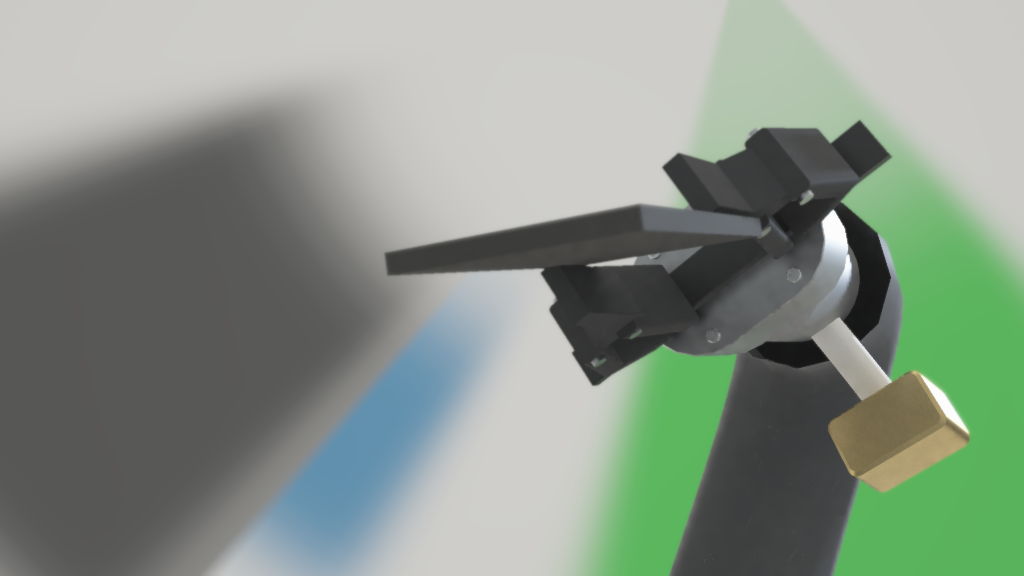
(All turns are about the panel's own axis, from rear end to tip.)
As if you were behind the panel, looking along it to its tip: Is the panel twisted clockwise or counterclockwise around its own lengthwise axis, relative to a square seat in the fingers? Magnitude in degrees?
29° counterclockwise
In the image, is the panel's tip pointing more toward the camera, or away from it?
toward
